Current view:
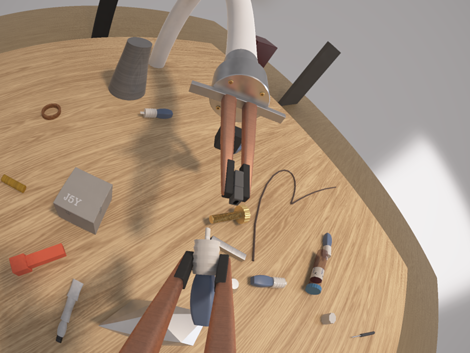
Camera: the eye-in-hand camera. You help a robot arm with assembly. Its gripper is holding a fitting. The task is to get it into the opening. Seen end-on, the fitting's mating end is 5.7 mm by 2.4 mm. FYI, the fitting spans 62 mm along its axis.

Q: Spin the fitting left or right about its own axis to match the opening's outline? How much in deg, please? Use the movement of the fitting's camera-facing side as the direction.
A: Unclear from this view: somewhere between 14° right and 67° right. I'd look again from closer, or from another side.
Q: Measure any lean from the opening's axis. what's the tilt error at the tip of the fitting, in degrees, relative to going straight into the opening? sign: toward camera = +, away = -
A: +8°
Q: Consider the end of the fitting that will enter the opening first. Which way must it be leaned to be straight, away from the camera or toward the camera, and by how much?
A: Away from the camera, 8°
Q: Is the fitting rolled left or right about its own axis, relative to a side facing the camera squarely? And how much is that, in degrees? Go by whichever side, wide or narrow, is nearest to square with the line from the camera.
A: Unclear from this view: somewhere between 36° left and 17° right. I'd look again from closer, or from another side.
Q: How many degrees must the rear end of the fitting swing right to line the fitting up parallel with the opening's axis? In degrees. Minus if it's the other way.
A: -1
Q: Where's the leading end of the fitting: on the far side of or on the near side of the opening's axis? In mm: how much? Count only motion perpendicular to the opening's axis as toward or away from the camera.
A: near side, 0.8 mm
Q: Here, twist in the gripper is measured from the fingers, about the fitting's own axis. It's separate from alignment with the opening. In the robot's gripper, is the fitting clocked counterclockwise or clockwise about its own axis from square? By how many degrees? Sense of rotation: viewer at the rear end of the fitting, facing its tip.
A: Unclear from this view: somewhere between 37° clockwise and 16° counterclockwise. I'd look again from closer, or from another side.
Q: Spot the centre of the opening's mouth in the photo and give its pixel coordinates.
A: [235, 202]
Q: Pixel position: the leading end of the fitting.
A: [208, 228]
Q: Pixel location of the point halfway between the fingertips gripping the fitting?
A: [207, 258]
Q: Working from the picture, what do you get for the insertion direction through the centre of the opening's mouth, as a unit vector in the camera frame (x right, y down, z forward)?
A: [0.04, -0.84, 0.55]
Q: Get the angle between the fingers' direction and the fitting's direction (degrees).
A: 54°
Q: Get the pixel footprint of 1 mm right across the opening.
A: 1.4
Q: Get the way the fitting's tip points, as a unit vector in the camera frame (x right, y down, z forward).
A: [0.03, -0.90, 0.43]
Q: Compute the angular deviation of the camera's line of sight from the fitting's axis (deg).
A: 79°
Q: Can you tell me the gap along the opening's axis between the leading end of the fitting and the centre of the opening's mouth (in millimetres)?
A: 20.8 mm
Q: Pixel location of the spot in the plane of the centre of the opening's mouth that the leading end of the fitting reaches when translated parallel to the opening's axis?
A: [210, 200]
